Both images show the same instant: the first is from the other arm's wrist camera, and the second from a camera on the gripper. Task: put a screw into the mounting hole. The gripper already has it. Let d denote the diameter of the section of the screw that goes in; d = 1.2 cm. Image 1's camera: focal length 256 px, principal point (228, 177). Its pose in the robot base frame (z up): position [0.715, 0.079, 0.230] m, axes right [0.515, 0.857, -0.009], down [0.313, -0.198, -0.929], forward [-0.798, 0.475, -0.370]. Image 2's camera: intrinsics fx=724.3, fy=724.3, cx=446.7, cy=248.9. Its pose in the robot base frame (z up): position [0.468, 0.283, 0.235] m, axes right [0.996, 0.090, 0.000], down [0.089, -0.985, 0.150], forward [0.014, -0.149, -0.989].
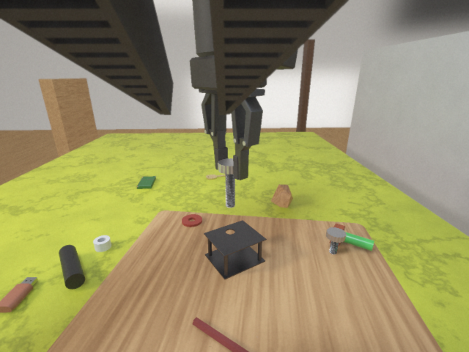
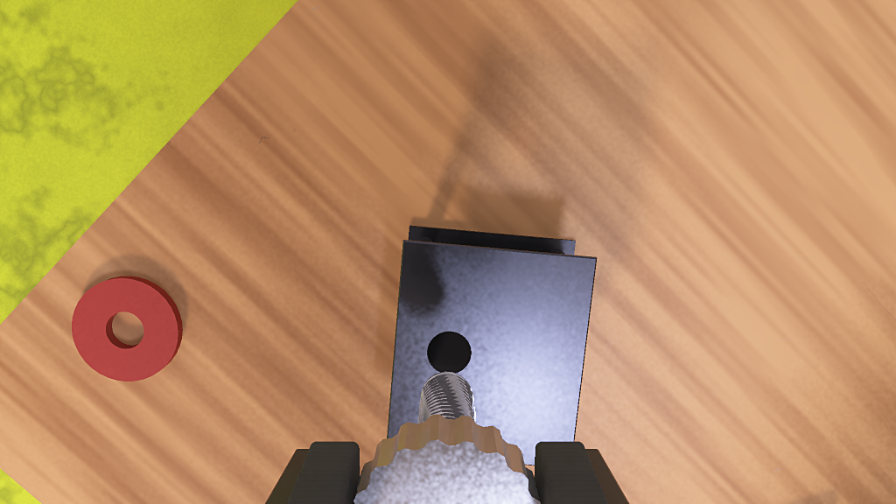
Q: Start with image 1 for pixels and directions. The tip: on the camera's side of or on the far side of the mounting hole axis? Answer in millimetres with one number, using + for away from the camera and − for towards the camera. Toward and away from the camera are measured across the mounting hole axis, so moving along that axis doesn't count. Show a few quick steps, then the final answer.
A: Image 1: tip at (230, 205), mounting hole at (230, 231)
Image 2: tip at (446, 396), mounting hole at (449, 352)
Let g be the gap along the axis, d the offset away from image 1's camera, and s the offset to the right in image 1
s ≈ 0.5 mm
In image 1 it looks 31.4 mm out along the axis: 0.83 g + 0.55 d = 31.4
In image 2 it looks -0.6 mm across the axis (right is positive): -0.8 d + 0.6 s = -0.6
Solving: g = 37.1 mm, d = 1.1 mm
Answer: 1.1
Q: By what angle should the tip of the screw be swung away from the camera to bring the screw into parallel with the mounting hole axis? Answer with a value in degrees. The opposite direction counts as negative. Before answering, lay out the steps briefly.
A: If it were straight, the screw would be seen about 62° from end-on
It's seen about 62° from end-on
Its tail end leans 62 - 62 = 0°
Answer: 0
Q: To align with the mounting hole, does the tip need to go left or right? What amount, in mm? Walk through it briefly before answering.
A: Tip at (230, 205), mounting hole at (230, 231)
Gap along the axis ≈ 36.9 mm
Pushed straight in, it lands at (230, 230)
Its miss has a component of 0.4 px right
Scale that way ≈ 0.77 px/mm
Offset = 0.4 / 0.77 = 0.5 mm
Answer: left, 0.5 mm
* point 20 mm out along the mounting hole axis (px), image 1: (230, 218)
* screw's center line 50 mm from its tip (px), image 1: (230, 167)
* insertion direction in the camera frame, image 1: [0.01, 0.93, 0.37]
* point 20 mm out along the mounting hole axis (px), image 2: (449, 376)
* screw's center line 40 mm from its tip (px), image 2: (446, 478)
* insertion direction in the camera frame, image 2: [0.00, -0.15, 0.99]
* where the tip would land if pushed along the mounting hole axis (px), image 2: (447, 349)
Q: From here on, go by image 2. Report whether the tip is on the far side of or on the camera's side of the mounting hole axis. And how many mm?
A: camera's side, 1.1 mm
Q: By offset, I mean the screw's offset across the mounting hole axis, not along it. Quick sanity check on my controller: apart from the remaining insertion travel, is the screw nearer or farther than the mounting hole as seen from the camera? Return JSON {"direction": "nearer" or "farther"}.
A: {"direction": "nearer"}
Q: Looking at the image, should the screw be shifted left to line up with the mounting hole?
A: No
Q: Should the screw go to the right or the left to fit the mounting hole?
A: It should go to the right.
